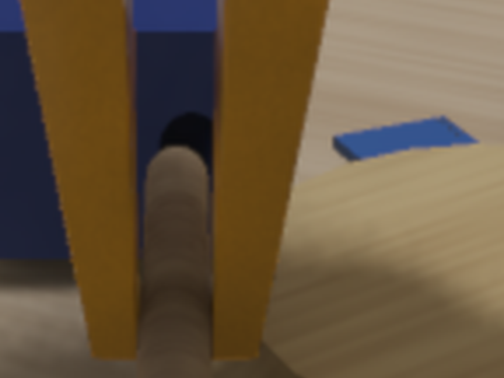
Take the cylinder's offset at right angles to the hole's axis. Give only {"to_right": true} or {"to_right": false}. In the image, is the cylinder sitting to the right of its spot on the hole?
{"to_right": false}
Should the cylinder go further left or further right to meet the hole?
right
